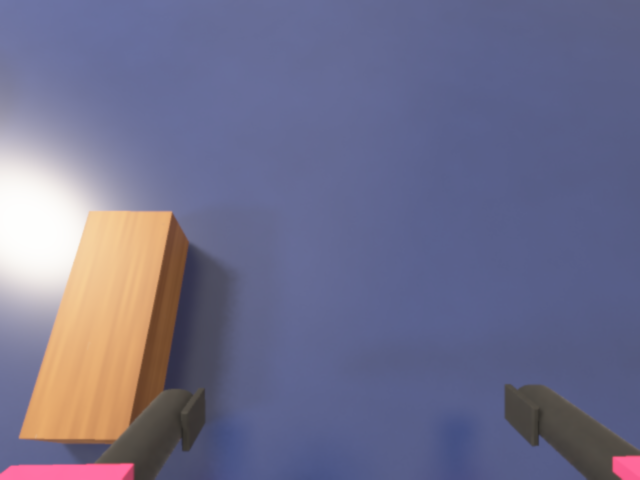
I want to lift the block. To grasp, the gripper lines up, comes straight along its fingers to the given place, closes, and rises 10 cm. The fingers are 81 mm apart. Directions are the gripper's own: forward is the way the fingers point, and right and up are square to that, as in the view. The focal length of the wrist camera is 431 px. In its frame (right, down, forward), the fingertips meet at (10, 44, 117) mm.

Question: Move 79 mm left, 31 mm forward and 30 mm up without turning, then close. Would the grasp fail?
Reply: No
